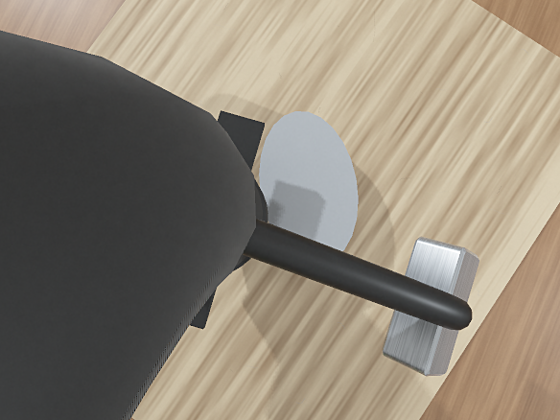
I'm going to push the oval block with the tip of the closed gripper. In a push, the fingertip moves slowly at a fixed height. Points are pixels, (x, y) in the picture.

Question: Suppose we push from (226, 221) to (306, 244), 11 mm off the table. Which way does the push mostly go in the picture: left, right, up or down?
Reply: right

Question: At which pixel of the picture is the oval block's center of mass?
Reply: (307, 189)

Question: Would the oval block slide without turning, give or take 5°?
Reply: No
